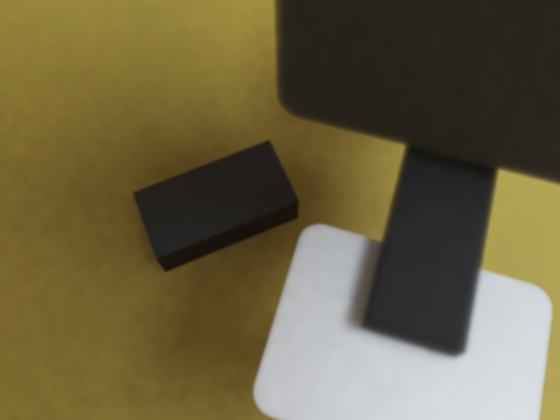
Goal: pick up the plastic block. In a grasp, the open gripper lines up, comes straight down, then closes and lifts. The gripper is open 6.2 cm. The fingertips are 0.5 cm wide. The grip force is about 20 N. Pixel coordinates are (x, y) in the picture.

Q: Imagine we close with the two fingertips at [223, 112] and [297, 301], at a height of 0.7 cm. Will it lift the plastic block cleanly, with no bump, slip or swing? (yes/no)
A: yes
